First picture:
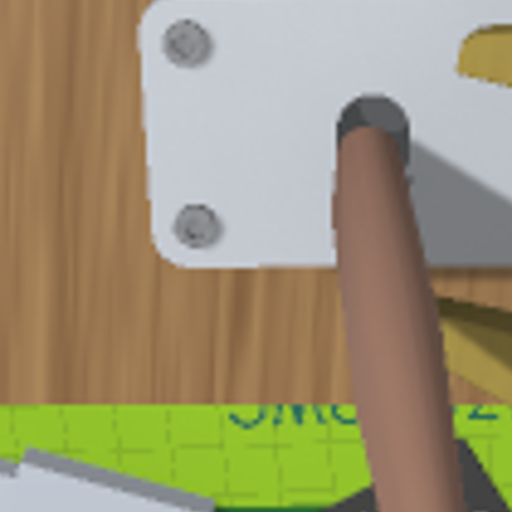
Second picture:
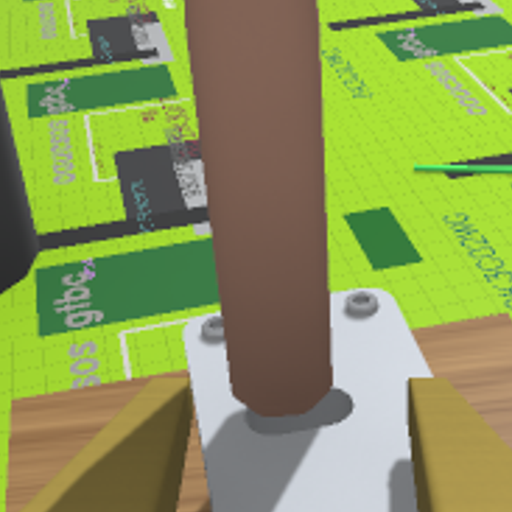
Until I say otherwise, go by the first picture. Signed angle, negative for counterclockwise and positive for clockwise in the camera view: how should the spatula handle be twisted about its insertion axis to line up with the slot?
-8°

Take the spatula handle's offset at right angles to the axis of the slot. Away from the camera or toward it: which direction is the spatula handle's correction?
Toward the camera.

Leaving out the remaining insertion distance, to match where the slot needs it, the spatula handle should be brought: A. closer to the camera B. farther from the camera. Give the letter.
A

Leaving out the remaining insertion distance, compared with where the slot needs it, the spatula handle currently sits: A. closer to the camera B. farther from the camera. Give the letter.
B

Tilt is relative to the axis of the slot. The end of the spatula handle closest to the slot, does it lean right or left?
It leans left.

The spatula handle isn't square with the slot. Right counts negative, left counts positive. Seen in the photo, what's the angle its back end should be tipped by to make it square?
7°

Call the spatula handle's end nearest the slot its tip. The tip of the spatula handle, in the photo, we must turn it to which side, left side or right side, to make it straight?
right

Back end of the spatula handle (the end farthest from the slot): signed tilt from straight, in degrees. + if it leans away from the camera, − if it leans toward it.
-2°
